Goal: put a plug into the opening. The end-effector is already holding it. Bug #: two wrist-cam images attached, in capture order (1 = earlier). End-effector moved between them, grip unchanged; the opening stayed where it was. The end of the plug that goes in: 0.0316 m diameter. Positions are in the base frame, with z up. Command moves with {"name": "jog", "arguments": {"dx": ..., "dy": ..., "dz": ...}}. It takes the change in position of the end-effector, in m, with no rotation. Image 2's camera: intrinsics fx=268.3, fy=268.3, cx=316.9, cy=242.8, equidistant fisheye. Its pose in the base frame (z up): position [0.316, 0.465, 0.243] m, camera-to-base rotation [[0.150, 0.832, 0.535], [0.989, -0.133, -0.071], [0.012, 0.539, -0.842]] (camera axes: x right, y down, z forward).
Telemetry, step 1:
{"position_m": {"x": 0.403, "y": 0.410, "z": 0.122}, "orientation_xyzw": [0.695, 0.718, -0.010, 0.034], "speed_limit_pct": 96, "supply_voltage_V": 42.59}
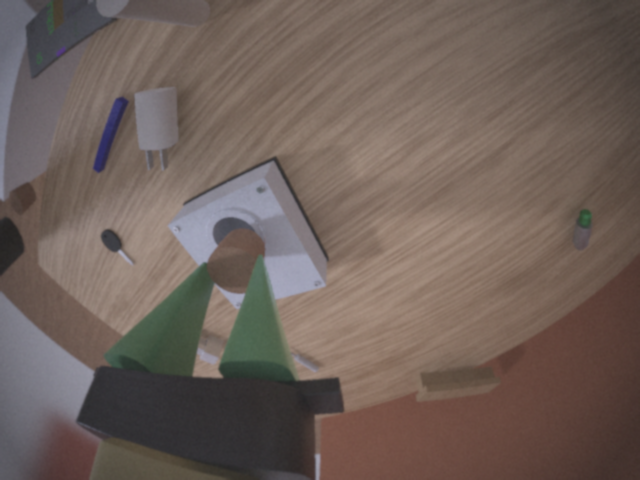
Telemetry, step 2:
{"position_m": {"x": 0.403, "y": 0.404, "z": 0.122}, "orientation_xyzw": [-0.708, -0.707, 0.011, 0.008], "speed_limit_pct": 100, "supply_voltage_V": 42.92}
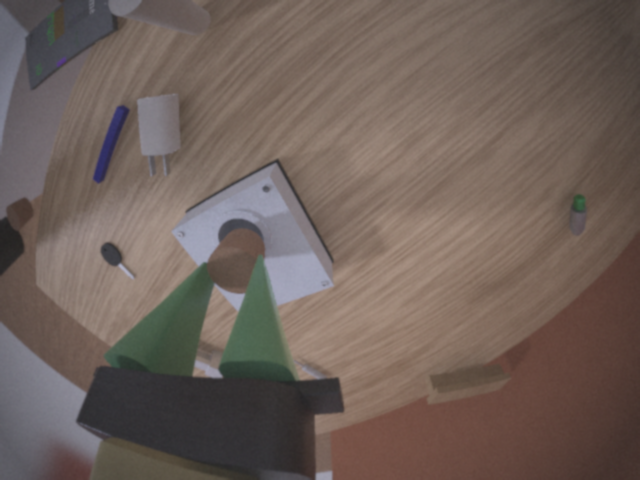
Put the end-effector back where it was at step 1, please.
{"name": "jog", "arguments": {"dx": 0.000, "dy": 0.006, "dz": 0.000}}

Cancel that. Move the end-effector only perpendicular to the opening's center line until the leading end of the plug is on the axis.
{"name": "jog", "arguments": {"dx": -0.005, "dy": -0.002, "dz": 0.000}}

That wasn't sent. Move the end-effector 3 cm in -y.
{"name": "jog", "arguments": {"dx": 0.000, "dy": -0.030, "dz": 0.000}}
